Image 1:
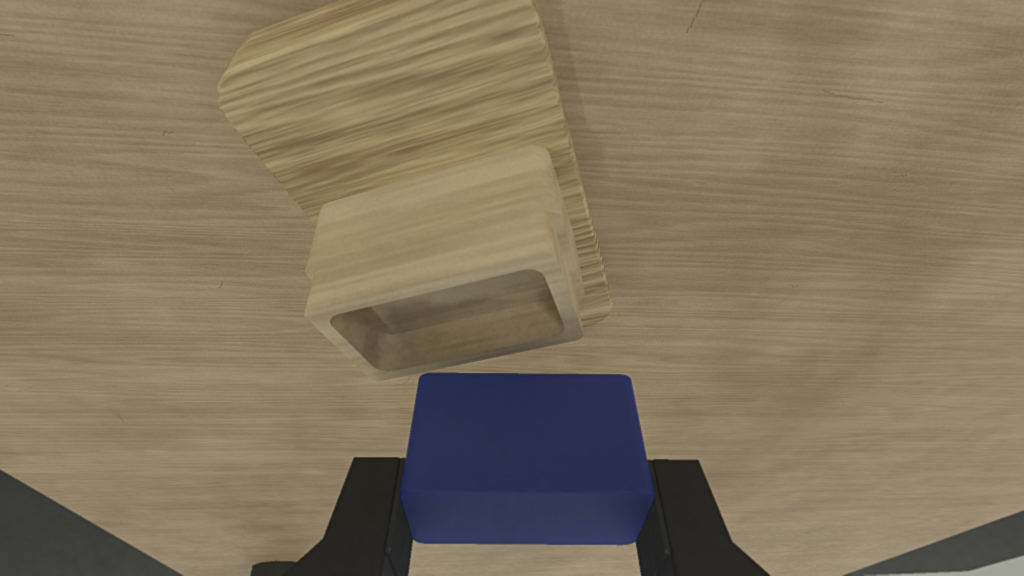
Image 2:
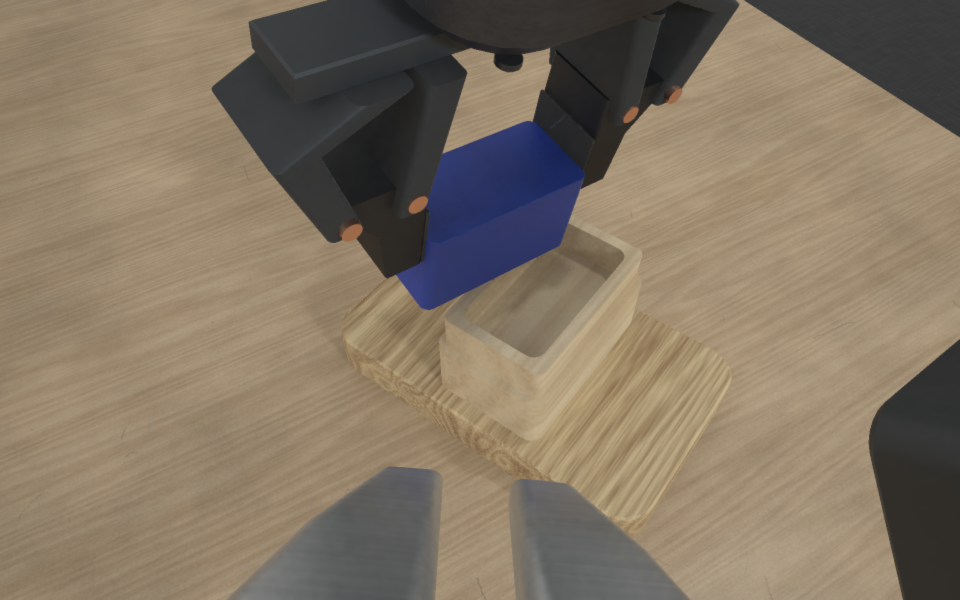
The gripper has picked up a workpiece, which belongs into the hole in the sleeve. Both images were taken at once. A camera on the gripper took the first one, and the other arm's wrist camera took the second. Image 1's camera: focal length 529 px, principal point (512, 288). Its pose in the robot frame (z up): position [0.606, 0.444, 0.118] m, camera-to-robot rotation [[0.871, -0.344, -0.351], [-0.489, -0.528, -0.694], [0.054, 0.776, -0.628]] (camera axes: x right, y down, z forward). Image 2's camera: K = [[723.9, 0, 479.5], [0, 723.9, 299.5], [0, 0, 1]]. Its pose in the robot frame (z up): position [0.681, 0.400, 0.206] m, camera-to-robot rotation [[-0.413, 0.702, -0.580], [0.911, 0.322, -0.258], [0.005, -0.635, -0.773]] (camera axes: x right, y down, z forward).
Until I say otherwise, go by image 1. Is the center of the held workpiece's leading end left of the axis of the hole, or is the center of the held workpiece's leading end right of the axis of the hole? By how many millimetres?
right, 16.4 mm
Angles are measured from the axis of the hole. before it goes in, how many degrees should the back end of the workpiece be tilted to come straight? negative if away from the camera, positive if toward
-8°
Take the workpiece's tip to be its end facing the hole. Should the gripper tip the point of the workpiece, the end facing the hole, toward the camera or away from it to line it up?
Toward the camera
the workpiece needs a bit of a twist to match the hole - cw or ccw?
ccw
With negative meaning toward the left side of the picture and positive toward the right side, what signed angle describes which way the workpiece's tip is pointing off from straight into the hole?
+3°
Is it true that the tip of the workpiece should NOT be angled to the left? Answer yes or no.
no
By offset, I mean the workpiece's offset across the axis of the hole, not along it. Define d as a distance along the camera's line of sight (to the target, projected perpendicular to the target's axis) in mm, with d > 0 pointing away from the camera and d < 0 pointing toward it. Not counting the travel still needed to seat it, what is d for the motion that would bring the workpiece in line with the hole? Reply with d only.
-13.8
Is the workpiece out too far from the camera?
Yes
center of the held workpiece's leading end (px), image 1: (524, 404)
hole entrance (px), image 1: (450, 326)
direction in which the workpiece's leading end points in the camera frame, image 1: [0.00, -0.68, 0.73]
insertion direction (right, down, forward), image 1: [-0.05, -0.78, 0.63]
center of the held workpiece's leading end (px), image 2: (472, 246)
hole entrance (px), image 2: (547, 283)
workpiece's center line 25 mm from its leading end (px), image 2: (485, 183)
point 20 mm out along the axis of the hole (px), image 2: (552, 234)
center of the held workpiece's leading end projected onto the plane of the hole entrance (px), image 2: (472, 278)
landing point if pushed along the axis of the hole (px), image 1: (520, 355)
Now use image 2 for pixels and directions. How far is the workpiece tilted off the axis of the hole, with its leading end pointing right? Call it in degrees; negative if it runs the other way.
-8
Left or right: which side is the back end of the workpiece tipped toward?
Right
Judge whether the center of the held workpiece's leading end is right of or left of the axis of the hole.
left
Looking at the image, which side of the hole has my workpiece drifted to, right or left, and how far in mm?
Left, 21.5 mm
